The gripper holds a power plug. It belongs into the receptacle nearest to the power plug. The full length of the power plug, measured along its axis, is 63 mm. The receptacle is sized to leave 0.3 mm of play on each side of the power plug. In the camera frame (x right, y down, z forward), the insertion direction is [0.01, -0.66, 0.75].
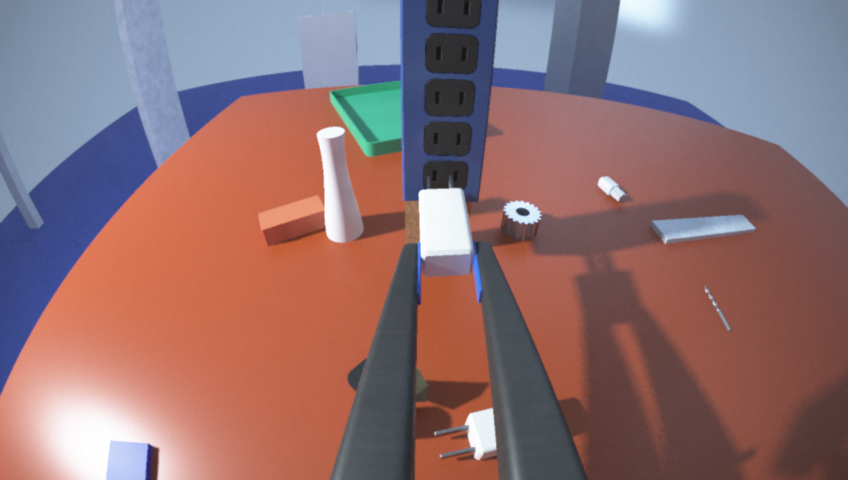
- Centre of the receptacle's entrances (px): (445,176)
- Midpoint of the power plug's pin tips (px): (439,180)
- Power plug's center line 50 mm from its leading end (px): (445,244)
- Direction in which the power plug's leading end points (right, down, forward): [-0.03, -0.73, 0.68]
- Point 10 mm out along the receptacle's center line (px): (446,185)
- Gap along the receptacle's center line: 4.6 mm
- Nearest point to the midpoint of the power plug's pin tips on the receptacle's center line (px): (445,180)
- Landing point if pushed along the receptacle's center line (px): (438,176)
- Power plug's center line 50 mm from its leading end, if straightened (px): (442,235)
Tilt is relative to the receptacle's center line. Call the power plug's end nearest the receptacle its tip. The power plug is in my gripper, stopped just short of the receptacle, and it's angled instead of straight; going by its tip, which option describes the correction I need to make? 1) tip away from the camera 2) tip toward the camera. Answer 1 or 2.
1
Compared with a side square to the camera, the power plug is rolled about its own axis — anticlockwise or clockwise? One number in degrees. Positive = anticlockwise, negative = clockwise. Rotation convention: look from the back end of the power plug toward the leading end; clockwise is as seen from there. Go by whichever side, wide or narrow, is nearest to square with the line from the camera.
-4
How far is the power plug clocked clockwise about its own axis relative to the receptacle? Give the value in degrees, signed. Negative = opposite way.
-3
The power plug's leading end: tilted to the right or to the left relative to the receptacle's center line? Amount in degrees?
Left, 2°
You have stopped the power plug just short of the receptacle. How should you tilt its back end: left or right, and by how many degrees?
Left, 2°
